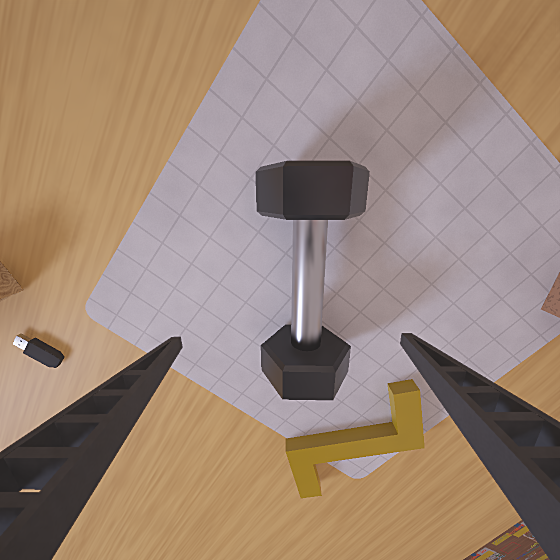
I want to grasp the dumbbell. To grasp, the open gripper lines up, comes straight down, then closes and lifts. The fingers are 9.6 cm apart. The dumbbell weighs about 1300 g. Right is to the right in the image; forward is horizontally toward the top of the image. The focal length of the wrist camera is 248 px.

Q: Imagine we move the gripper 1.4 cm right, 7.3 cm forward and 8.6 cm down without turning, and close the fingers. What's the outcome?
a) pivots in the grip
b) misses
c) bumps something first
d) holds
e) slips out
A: a

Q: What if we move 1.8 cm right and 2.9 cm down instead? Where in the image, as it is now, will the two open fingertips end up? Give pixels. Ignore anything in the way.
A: [235, 312] and [411, 309]

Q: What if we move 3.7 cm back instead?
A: [191, 406] and [388, 405]

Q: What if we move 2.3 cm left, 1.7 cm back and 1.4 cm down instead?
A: [152, 353] and [338, 351]

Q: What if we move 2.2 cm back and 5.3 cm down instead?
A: [217, 326] and [360, 324]

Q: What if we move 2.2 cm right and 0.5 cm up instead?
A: [228, 349] and [461, 346]

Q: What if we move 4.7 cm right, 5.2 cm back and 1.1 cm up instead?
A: [287, 452] and [497, 452]

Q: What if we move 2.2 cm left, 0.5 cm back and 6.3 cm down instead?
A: [187, 297] and [326, 294]

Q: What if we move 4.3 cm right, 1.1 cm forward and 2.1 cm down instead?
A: [280, 302] and [474, 298]
